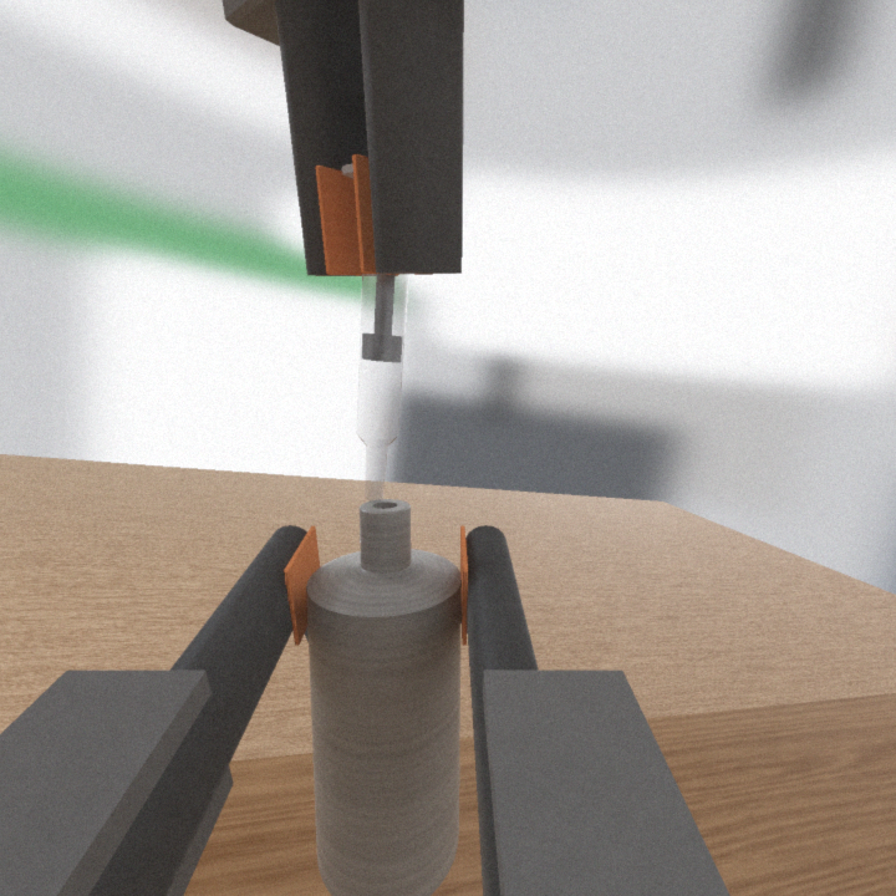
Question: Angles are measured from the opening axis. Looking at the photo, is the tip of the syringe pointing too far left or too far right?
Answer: It's pointing too far left.
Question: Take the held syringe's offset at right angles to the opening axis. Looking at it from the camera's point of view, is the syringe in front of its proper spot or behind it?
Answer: behind
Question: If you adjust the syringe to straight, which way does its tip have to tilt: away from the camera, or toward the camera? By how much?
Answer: Toward the camera, 8 degrees
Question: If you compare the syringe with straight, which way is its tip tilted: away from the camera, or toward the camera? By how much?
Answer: Away from the camera, 8 degrees
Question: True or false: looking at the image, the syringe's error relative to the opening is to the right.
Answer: False
